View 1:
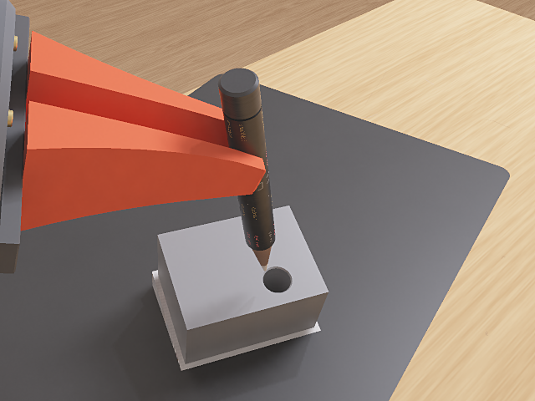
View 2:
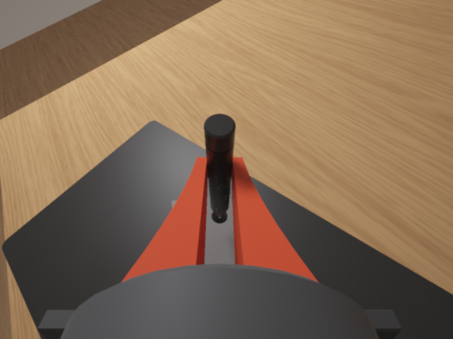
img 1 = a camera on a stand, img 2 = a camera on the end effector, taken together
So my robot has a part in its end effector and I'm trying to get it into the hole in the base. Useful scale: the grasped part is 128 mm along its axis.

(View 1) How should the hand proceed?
Swing the part's back end 11 degrees to the right and 4 degrees away from the viewer, pivoting on its leading end. Move the part 7.1 mm to the right and 2.7 mm away from the viewer. Then push it straight in.
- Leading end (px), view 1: (264, 269)
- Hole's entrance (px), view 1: (277, 279)
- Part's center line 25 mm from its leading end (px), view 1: (261, 242)
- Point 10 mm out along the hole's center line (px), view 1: (279, 269)
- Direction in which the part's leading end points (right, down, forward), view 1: [0.07, 0.59, 0.81]
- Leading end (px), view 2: (219, 217)
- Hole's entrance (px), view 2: (219, 216)
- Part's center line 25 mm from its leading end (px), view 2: (219, 207)
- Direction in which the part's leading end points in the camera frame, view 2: [0.00, 0.48, 0.88]
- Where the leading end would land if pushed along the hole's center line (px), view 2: (219, 223)
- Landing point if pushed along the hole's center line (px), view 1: (262, 280)
